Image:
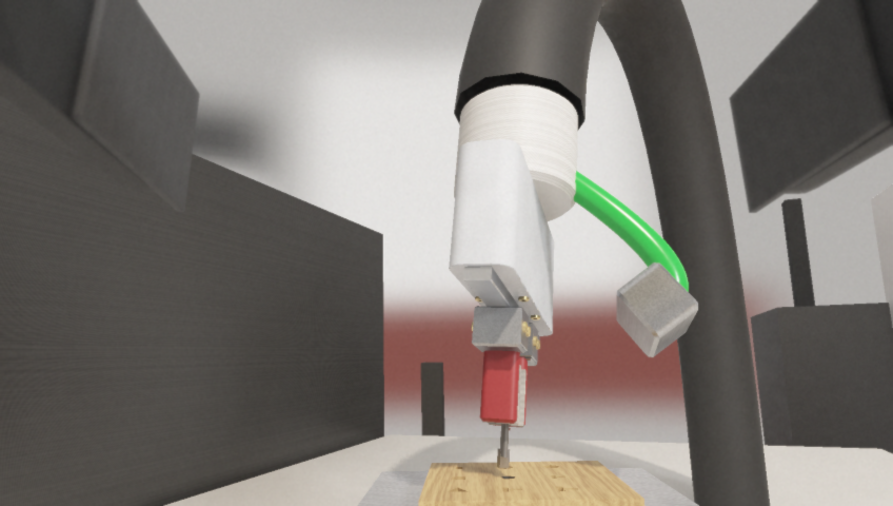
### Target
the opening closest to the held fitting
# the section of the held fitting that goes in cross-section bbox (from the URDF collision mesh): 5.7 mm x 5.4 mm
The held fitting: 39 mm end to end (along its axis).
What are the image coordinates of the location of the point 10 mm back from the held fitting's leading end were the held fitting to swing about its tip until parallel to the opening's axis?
(502, 444)

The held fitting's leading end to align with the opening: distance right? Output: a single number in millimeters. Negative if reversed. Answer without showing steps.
2.2

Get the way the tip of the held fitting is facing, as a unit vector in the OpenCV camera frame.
[-0.07, 0.97, -0.22]

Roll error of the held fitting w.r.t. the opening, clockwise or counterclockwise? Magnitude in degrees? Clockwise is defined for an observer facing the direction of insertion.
Can't tell exactly from this view: probably between 30° clockwise and 9° counterclockwise. I'd look again from closer, or from another side.

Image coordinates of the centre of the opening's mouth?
(508, 477)

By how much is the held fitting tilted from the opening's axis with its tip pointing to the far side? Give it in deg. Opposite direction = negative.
-4

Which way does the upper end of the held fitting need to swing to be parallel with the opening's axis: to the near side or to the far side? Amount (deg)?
4° to the near side

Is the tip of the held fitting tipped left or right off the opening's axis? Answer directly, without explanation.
left

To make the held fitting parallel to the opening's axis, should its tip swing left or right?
right

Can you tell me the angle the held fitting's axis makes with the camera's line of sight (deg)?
83

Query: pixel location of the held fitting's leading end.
(503, 467)

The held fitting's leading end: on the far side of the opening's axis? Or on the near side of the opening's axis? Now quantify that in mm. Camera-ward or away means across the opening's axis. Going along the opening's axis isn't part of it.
Hard to tell from this view: somewhere between 7.0 mm to the near side and 3.0 mm to the far side. I'd look again from closer, or from another side.

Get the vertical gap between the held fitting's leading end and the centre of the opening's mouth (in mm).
4.5

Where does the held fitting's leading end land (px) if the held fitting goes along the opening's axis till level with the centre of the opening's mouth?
(503, 477)
